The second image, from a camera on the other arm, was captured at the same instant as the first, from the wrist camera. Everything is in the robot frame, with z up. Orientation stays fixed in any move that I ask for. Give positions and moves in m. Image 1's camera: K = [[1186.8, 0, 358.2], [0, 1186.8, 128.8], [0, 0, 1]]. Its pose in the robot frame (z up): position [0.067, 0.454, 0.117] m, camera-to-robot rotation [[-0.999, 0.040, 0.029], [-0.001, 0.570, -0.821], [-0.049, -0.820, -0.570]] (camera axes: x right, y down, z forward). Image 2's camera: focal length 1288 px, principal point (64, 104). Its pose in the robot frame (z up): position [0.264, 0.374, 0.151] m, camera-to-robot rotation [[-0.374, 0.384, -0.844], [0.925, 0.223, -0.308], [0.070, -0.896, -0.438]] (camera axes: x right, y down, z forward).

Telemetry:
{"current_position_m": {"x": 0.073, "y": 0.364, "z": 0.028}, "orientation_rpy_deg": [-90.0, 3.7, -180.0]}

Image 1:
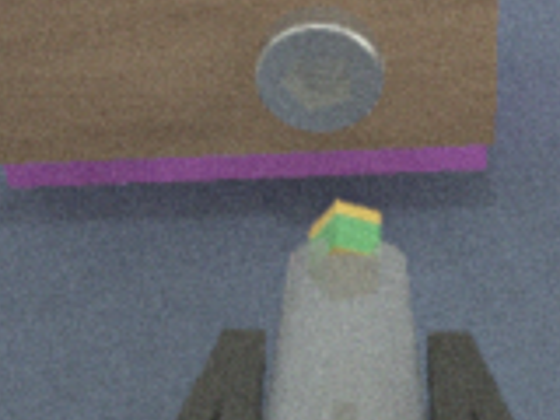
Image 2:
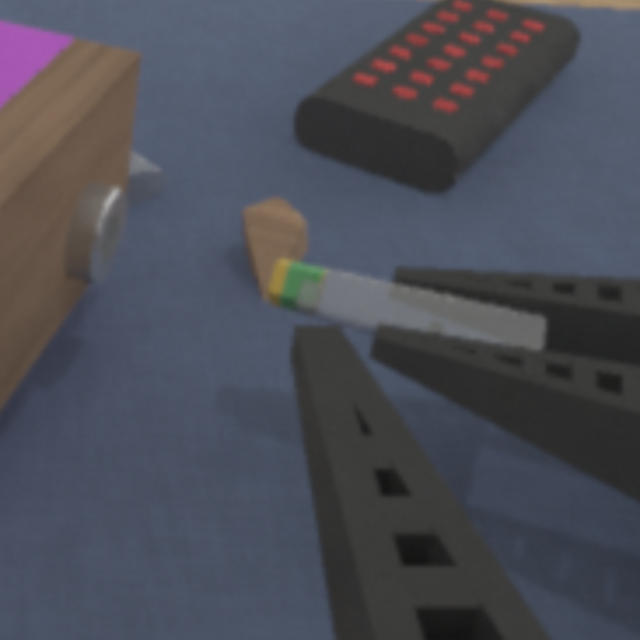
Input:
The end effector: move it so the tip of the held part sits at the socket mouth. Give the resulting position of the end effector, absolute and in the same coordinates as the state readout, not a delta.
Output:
{"x": 0.077, "y": 0.335, "z": 0.030}
